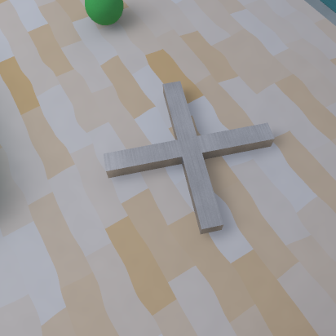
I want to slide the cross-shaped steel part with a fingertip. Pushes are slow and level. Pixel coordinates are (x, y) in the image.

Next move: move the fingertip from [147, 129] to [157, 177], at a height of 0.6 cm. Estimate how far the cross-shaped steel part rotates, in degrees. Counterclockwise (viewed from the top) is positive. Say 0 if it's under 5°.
28
